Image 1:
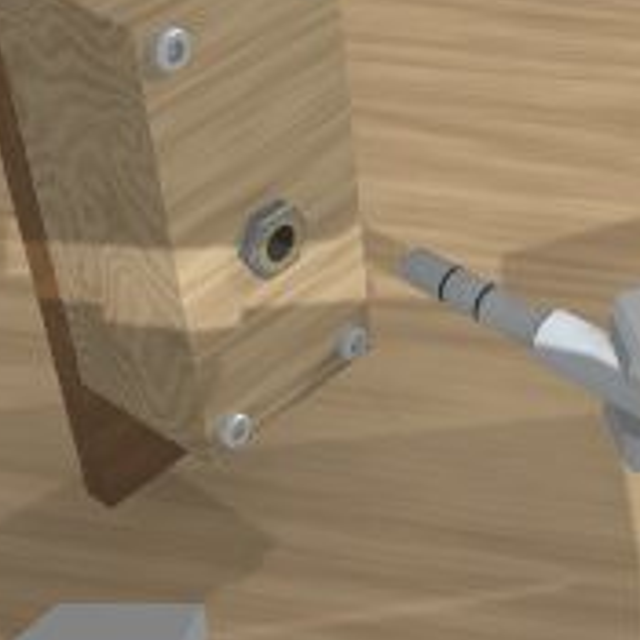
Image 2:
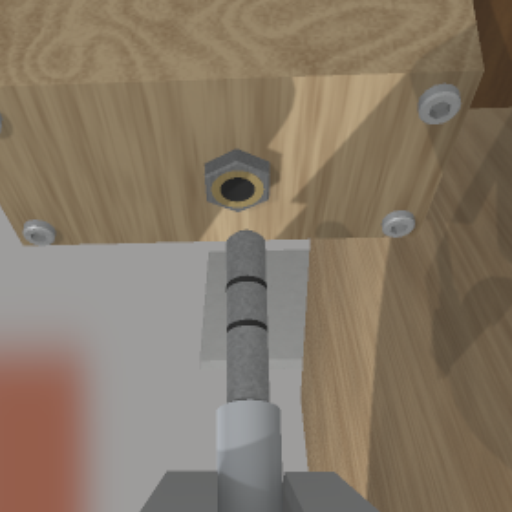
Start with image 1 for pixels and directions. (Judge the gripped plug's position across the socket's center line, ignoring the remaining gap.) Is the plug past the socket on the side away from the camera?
Yes
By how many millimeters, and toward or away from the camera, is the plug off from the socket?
8 mm away from the camera.
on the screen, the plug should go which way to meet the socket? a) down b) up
a
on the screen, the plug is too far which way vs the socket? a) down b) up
b
